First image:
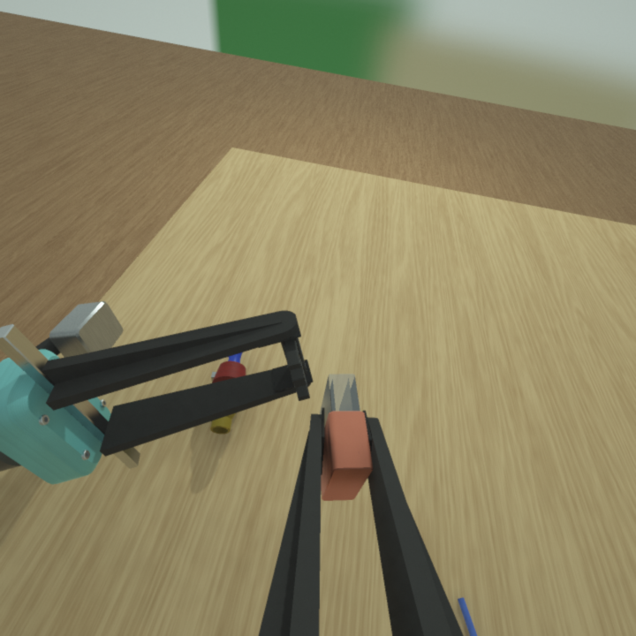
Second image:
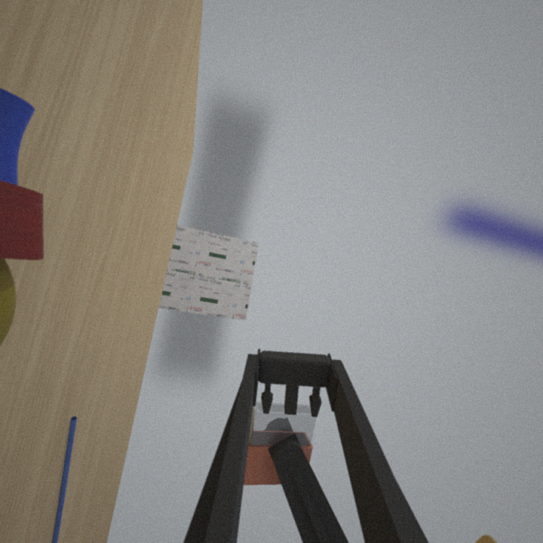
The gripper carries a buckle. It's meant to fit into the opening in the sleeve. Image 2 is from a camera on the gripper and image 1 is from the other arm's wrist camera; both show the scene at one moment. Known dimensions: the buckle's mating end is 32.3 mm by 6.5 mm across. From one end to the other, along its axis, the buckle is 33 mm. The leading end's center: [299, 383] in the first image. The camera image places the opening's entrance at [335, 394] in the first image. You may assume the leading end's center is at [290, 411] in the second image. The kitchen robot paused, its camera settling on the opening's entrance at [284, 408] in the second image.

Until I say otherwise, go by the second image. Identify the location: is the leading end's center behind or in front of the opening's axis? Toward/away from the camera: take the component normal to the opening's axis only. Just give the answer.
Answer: In front
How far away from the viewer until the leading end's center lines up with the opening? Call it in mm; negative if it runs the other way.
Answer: +18
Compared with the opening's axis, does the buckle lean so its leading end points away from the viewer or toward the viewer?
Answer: Away
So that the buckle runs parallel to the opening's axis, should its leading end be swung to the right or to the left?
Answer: Left
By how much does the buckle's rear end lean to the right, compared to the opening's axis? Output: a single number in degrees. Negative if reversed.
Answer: -5.6
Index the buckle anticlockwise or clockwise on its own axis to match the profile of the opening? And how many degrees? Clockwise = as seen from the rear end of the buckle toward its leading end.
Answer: 14.0° anticlockwise
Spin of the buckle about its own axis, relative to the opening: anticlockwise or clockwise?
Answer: Clockwise
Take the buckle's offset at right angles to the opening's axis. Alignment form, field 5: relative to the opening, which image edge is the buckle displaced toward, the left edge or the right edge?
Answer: Right edge
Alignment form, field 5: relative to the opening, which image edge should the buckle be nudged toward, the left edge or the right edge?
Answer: Left edge
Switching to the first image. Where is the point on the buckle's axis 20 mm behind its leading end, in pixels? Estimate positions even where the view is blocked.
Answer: [294, 356]
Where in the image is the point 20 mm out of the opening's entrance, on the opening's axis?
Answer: [332, 361]
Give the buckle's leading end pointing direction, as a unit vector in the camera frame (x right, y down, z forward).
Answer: [0.20, 0.60, -0.77]
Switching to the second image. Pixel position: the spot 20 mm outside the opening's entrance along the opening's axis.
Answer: [290, 376]
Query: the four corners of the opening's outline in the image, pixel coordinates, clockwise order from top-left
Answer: [256, 403], [307, 406], [312, 413], [259, 410]
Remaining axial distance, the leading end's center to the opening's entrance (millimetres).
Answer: 9 mm
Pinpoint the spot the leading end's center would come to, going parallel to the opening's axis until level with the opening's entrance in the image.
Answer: [286, 426]
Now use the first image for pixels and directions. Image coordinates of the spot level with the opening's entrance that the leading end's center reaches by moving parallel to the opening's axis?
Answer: [299, 398]
